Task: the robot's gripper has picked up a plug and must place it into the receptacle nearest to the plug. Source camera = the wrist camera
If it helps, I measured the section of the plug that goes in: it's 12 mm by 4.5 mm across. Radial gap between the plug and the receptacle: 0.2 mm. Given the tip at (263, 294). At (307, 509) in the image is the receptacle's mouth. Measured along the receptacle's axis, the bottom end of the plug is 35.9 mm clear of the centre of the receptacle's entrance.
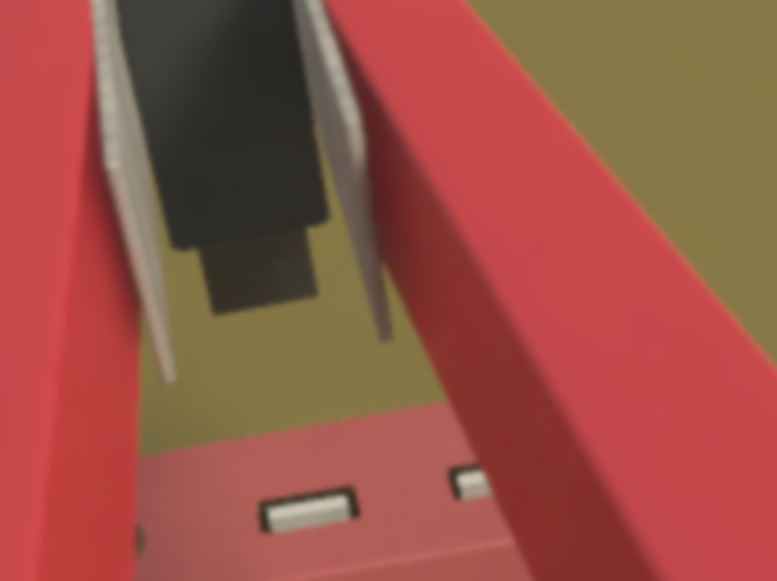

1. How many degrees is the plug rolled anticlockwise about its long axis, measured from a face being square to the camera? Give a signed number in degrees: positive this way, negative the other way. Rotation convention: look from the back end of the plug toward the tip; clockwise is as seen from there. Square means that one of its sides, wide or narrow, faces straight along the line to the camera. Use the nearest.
0
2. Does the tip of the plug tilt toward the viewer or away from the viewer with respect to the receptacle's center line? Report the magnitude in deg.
0°
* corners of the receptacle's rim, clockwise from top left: (254, 501), (354, 483), (362, 517), (260, 535)
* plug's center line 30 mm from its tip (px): (218, 79)
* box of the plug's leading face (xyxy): [208, 270, 320, 318]
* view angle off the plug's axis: 46°
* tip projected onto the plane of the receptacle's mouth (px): (308, 509)
